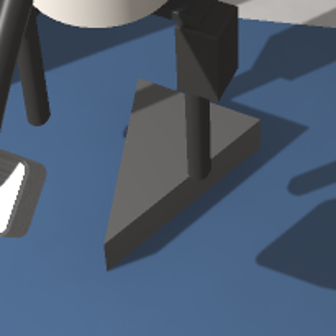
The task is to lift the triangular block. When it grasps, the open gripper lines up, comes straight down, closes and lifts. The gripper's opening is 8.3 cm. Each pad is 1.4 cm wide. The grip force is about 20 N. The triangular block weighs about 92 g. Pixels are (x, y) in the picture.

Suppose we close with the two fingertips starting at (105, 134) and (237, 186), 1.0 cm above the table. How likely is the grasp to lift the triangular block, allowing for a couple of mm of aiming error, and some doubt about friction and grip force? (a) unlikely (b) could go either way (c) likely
c
